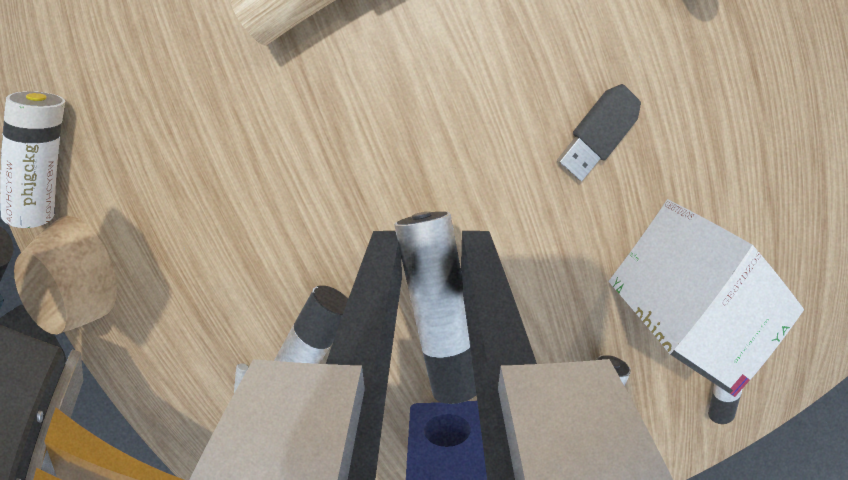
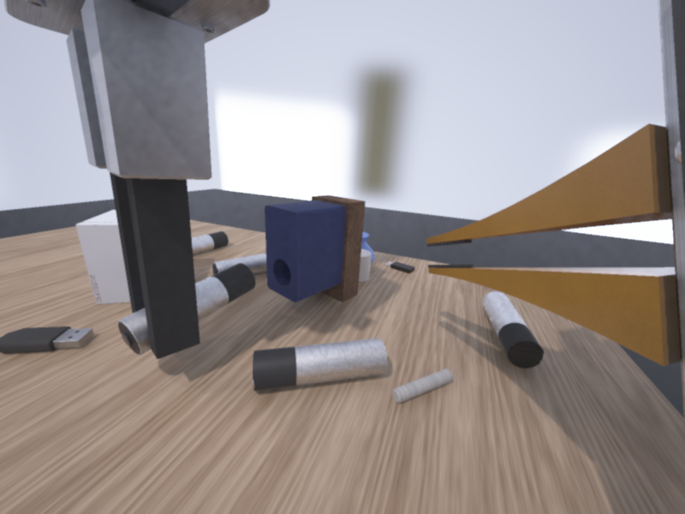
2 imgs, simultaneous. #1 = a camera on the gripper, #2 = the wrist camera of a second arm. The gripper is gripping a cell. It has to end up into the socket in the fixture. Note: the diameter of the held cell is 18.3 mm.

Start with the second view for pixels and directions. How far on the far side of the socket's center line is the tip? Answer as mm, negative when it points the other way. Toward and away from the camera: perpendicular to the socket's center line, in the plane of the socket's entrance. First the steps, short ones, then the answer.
The second view: tip at (245, 276), socket at (281, 272)
The first view: tip at (457, 390), socket at (447, 429)
Let g be the gap along the axis, d the offset away from the second view's camera, and s the offset downward in the second view
s ≈ -4.5 mm
In the second view it looks 21.5 mm out along the axis: 0.83 g + 0.56 d + 0.01 s = 21.5
In the first view it looks 4.1 mm across the axis (right is positive): 0.89 d - 0.46 s = 4.1
Solving: g = 24.4 mm, d = 2.3 mm
Answer: +2.3
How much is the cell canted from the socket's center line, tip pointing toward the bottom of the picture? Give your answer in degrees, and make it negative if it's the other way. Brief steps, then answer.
Tip at (245, 276)
50 mm back along its center line: (163, 320)
If it were straight, that would be at (153, 303)
The difference has a component of 18.7 px toward the bottom of the picture
At about 2.06 px/mm, that's 18.7 / 2.06 = 9.1 mm
Its tail end leans asin(9.1 / 50) = 10° that way, so its tip points toward the top of the picture
Answer: -10
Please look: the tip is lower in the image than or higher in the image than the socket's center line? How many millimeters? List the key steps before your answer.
Tip at (245, 276), socket at (281, 272)
Gap along the axis ≈ 24.4 mm
Pushed straight in, it lands at (277, 266)
Its miss has a component of 6.7 px toward the top of the picture
Scale that way ≈ 1.48 px/mm
Offset = 6.7 / 1.48 = 4.5 mm
Answer: 4.5 mm higher
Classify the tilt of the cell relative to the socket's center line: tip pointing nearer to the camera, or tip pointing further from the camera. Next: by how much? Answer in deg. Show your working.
If it were straight, the cell would be seen about 63° from end-on
It's seen about 59° from end-on
Its tail end leans 63 - 59 = 4° nearer to the camera, so its tip points further from the camera
Answer: 4 degrees further
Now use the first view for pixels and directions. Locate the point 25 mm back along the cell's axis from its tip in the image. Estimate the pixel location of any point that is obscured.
(445, 330)
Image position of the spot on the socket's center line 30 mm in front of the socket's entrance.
(445, 373)
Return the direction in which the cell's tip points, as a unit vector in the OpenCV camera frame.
[0.19, 0.96, 0.21]
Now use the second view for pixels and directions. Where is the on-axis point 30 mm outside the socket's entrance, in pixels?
(241, 285)
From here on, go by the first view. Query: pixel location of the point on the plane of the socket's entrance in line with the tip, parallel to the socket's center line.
(457, 434)
